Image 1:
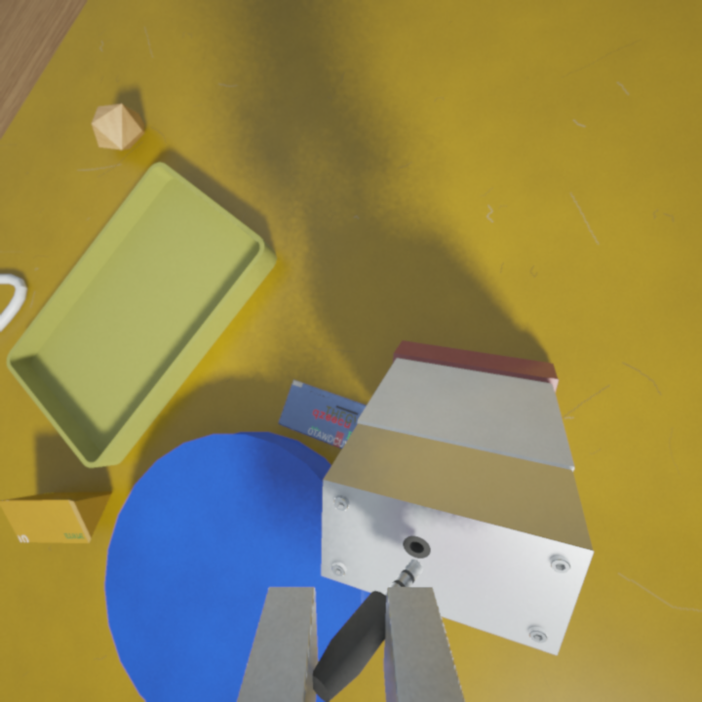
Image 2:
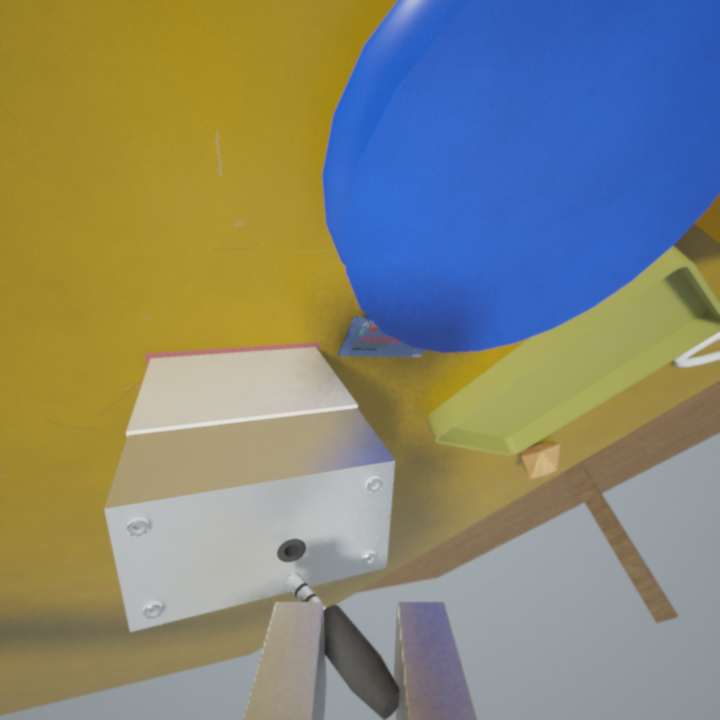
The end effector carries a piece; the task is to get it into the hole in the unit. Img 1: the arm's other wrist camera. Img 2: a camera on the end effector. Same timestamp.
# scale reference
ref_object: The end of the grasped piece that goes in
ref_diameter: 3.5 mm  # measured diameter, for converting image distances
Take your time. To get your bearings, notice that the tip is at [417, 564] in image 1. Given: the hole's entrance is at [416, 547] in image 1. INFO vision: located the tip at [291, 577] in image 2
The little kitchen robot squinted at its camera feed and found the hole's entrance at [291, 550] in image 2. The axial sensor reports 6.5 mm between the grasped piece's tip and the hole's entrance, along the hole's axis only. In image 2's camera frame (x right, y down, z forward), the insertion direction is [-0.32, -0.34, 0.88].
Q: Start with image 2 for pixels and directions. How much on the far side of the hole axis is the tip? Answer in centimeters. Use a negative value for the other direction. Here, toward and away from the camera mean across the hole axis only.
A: +0.14
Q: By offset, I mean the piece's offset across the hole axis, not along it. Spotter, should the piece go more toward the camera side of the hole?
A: Yes
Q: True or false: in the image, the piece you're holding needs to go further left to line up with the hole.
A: False
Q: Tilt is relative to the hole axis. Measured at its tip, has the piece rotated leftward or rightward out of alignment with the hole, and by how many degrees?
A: Leftward, 20°
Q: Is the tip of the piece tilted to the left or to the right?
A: The tip is tilted to the left.
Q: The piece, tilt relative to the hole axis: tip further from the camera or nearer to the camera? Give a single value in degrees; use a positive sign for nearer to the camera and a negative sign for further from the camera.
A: +2
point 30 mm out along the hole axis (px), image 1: [388, 666]
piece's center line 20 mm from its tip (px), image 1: [367, 628]
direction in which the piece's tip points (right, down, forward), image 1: [0.63, -0.28, 0.72]
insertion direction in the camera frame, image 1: [0.32, -0.34, 0.88]
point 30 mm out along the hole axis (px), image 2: [321, 671]
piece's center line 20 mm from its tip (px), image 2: [343, 643]
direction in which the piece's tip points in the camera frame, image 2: [-0.63, -0.28, 0.72]
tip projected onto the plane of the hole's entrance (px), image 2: [286, 556]
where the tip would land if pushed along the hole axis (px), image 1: [422, 543]
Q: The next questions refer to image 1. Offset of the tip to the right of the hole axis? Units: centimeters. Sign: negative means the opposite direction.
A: +0.11
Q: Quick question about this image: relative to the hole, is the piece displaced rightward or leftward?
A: It's displaced rightward.
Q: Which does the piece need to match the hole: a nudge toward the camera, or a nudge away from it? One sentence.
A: It needs a nudge away from the camera.
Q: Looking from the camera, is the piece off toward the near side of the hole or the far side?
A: Near side
